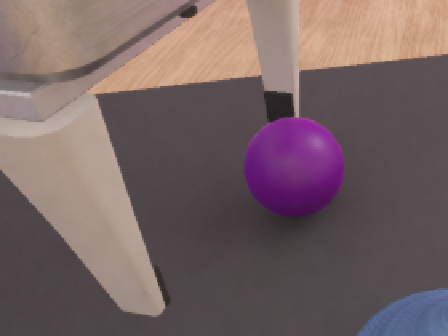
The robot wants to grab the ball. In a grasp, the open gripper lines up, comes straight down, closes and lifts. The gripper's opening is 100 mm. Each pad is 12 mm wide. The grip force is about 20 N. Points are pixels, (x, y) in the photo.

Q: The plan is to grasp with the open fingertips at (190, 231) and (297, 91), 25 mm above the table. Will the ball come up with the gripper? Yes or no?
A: No
